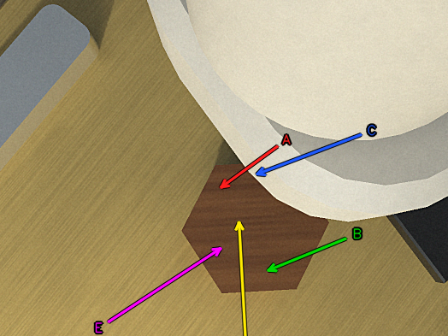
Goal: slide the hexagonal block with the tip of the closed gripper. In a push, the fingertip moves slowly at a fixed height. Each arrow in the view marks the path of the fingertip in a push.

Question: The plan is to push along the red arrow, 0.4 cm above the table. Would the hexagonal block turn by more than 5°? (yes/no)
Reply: yes
